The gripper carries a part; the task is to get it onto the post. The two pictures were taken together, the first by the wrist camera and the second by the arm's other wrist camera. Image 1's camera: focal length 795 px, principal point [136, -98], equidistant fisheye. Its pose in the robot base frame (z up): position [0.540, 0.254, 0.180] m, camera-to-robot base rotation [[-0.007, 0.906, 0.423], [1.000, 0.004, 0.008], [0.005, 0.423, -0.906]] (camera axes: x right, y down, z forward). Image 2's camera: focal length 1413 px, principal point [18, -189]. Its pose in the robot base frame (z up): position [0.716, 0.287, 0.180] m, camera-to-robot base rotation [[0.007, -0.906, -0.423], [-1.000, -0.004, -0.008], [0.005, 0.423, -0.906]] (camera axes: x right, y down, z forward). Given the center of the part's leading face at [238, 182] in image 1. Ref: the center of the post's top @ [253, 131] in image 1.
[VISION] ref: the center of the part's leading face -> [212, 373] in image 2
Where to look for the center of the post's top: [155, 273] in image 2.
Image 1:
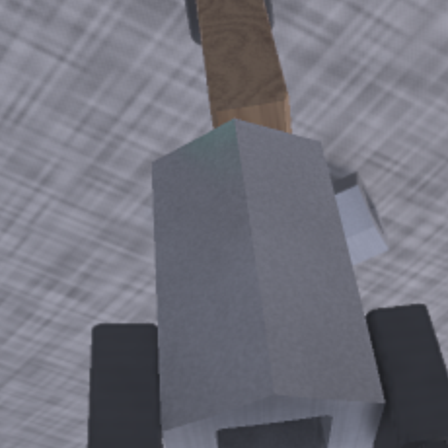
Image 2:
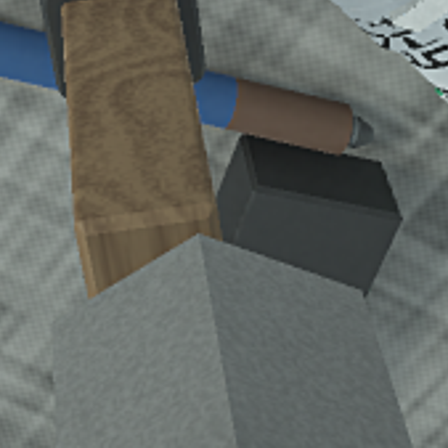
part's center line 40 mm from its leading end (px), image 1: [271, 425]
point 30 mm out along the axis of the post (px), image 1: [279, 276]
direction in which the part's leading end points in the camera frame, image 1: [-0.01, -0.48, 0.88]
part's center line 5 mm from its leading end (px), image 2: [220, 420]
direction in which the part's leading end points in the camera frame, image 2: [0.00, -0.37, 0.93]
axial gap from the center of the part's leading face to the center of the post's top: 0.0115 m
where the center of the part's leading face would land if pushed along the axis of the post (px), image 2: [195, 271]
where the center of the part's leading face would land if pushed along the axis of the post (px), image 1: [230, 132]

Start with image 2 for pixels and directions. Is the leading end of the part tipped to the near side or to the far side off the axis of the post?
far side

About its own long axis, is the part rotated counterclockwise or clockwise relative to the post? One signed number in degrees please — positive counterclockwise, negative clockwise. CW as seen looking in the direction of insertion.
-3

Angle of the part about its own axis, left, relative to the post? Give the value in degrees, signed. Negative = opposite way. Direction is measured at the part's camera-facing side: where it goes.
-3
